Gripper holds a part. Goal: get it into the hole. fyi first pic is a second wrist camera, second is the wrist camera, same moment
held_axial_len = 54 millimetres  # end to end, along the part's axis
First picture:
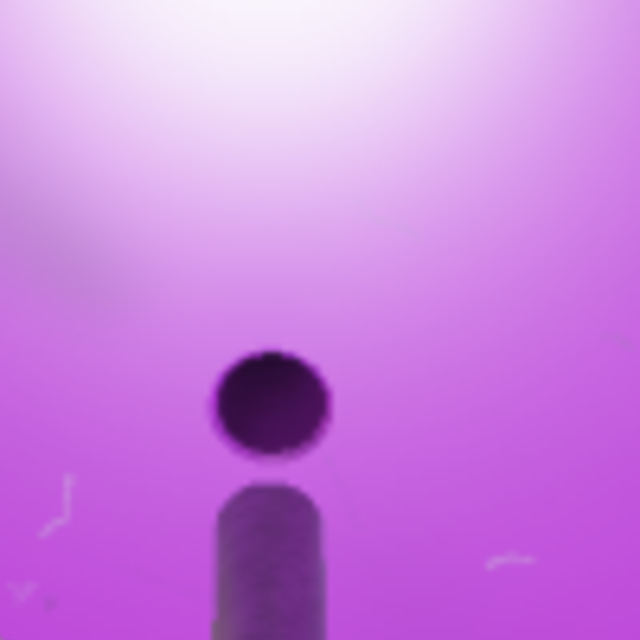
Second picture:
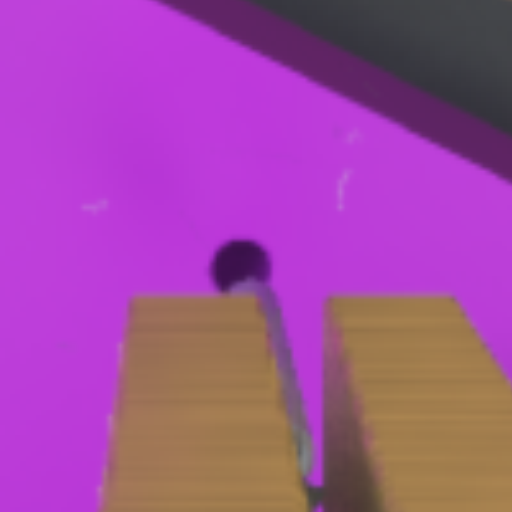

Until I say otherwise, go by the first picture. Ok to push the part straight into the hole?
Yes. It's lined up and straight, so guide it straight in.
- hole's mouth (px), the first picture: (271, 407)
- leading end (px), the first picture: (269, 525)
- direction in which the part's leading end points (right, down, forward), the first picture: [0.00, -0.22, 0.98]
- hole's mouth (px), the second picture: (242, 271)
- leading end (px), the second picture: (250, 306)
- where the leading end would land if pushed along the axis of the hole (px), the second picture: (242, 269)
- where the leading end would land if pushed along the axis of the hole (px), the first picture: (269, 409)

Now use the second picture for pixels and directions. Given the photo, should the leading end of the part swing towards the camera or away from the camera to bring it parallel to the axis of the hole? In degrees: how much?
Unclear from this view: probably between 6 deg towards and 24 deg away. I'd look again from closer, or from another side.
